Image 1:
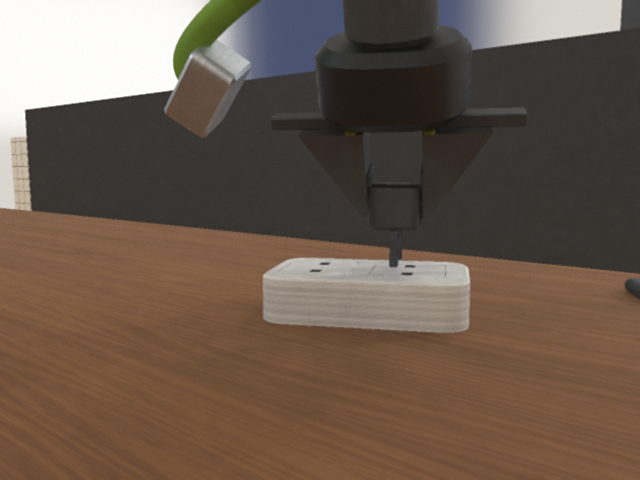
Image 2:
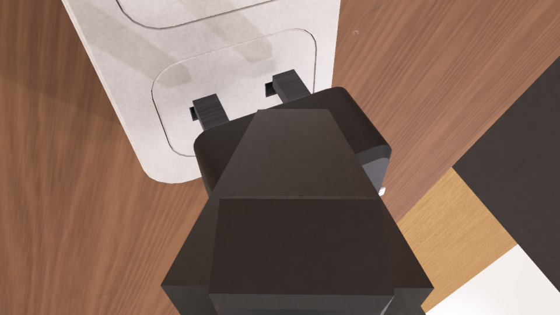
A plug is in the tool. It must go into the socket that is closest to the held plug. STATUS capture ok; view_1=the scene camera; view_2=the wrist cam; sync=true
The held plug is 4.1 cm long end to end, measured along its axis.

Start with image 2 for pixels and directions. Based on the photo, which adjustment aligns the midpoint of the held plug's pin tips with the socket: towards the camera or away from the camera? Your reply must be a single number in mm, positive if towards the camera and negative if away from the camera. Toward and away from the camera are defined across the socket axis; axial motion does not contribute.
-6.2
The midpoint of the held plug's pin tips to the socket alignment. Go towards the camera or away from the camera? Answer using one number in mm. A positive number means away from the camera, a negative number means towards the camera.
6.2
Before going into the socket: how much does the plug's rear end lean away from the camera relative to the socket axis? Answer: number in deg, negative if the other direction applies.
0
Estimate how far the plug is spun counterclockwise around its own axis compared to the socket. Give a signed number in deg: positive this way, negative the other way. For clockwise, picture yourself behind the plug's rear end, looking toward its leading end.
0
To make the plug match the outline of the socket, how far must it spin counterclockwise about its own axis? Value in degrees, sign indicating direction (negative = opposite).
0
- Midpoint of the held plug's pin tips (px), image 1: (395, 263)
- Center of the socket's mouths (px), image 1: (408, 269)
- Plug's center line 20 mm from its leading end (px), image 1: (396, 224)
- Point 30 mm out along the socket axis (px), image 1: (409, 211)
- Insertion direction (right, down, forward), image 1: [0.00, 0.99, 0.13]
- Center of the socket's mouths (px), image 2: (241, 98)
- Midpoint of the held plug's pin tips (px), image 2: (244, 88)
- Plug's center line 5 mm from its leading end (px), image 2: (251, 101)
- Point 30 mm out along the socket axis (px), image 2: (285, 178)
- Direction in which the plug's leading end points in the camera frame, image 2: [-0.40, -0.72, 0.56]
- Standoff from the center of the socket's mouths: 3.4 mm
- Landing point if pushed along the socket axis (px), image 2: (240, 80)
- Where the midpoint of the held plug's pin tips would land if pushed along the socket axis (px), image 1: (395, 269)
